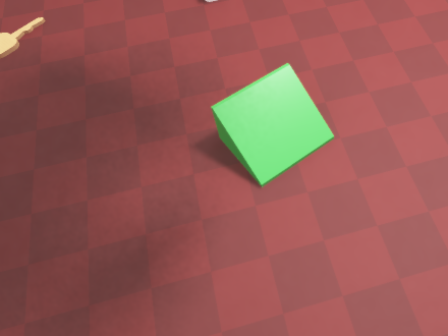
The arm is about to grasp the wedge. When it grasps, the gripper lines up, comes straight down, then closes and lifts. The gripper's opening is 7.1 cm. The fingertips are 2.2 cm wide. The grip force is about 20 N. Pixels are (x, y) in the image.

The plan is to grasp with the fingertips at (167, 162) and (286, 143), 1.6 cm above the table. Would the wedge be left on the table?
Yes
